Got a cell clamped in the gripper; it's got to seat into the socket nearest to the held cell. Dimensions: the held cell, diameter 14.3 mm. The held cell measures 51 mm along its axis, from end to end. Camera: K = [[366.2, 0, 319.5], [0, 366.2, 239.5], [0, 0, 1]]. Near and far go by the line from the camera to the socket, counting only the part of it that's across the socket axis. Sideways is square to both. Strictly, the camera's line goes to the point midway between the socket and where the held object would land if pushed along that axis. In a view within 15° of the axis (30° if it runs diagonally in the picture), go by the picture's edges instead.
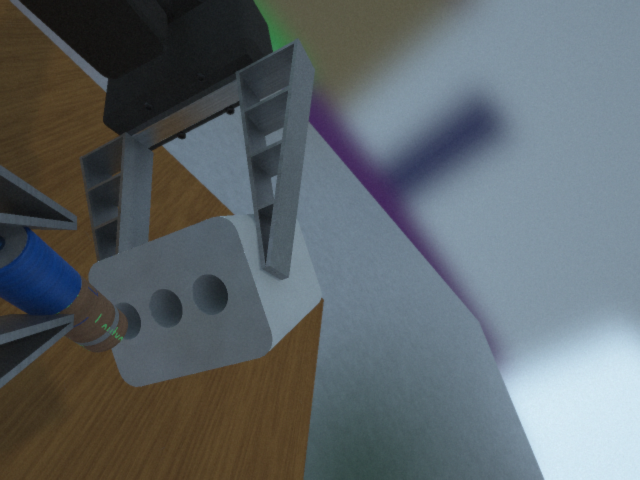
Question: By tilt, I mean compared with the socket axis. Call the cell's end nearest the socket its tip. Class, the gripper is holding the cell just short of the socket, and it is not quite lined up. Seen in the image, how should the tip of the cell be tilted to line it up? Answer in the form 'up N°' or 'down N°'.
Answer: up 30.0°
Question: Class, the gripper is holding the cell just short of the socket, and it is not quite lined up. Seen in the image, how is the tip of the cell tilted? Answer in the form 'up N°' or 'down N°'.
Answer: down 30.0°
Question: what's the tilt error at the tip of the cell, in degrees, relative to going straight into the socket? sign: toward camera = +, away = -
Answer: -32.0°
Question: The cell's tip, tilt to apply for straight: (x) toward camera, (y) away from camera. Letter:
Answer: x
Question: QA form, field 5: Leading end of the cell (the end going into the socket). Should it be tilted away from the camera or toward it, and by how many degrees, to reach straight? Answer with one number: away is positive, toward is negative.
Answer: -32.0°
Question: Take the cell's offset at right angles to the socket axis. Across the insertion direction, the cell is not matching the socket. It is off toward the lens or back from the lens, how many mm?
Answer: Back from the lens, 5.7 mm.
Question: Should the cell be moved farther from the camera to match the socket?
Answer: No
